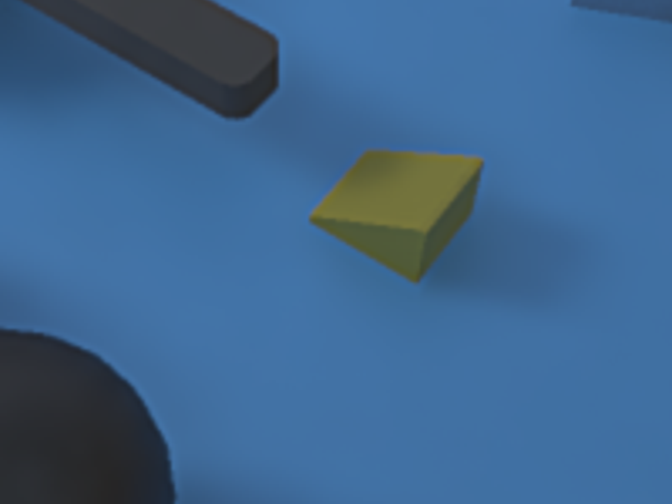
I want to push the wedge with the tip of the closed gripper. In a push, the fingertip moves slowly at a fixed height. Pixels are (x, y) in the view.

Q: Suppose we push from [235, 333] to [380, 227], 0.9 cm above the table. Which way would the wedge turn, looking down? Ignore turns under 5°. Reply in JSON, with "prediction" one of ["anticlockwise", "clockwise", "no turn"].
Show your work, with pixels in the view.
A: In the view, it goes mostly right.
The center of mass is at [407, 207].
The push's line passes through the center of mass.
Pushing right, through the center of mass, slides it with almost no turn.
Answer: {"prediction": "no turn"}
